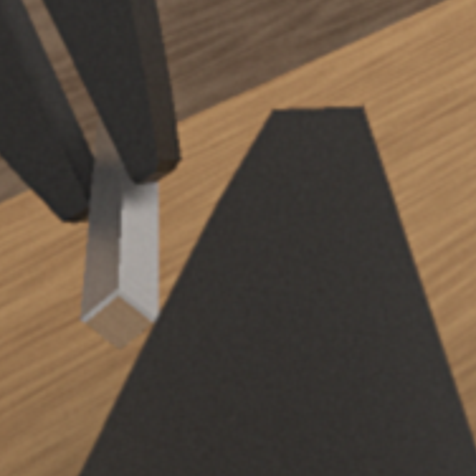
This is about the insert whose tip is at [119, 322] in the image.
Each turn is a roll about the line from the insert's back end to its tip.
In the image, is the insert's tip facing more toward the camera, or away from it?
toward
